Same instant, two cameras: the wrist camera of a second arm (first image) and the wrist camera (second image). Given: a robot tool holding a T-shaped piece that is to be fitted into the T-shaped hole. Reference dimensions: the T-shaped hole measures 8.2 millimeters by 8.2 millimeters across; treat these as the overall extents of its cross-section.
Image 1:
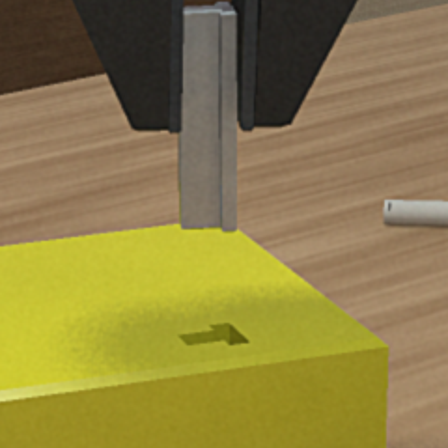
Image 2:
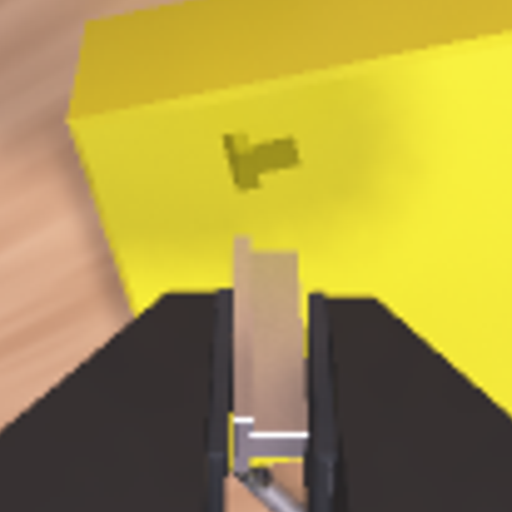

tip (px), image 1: (207, 226)
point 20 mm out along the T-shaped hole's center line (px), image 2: (266, 260)
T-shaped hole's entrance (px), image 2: (263, 157)
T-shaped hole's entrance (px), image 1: (211, 336)
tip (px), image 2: (264, 260)
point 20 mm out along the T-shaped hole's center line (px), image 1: (210, 194)
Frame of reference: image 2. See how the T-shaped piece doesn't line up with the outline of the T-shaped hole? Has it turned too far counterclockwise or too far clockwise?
clockwise
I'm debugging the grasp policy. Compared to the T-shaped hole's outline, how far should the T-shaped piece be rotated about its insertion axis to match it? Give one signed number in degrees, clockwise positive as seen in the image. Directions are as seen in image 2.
-14°
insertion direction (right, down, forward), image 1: [0.06, 0.93, 0.36]
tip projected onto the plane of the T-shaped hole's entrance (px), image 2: (262, 188)
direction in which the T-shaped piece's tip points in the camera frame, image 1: [0.06, 0.93, 0.36]
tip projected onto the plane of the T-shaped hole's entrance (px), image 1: (207, 325)
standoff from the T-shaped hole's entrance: 14.3 mm
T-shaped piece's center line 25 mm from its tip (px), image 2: (269, 415)
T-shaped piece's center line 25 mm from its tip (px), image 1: (205, 41)
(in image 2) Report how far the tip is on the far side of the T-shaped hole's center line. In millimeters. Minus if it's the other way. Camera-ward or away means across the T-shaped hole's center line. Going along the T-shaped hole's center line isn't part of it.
4.3
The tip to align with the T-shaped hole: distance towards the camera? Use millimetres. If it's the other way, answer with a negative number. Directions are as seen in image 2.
4.3
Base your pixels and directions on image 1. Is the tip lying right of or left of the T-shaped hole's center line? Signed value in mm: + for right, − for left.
-0.4
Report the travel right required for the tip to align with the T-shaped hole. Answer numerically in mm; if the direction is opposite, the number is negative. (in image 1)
0.4
